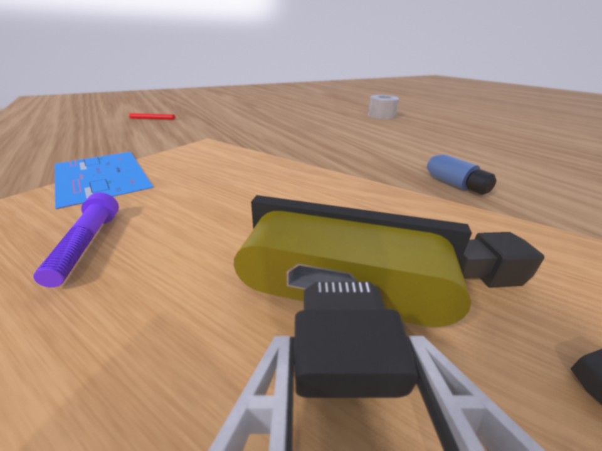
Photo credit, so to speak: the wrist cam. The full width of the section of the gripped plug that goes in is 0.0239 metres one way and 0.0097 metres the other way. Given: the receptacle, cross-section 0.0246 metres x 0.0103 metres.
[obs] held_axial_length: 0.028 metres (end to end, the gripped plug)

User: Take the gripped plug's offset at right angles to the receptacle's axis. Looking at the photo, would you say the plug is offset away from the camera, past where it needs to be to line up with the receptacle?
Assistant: No

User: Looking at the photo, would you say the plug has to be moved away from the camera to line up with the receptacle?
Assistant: Yes

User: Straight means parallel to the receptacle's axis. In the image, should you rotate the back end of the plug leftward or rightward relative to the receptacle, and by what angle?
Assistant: Leftward, 14.4°

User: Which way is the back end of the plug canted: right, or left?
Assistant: It's canted right.

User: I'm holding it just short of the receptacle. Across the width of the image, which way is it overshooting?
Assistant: To the right.

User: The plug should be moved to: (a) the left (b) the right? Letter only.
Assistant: a

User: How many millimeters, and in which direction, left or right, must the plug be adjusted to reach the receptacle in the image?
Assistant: 6.7 mm, left

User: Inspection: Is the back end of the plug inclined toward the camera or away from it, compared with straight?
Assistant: The back end is inclined 4.3° away from the camera.

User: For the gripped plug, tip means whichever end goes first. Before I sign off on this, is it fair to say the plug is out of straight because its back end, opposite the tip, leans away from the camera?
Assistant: Yes
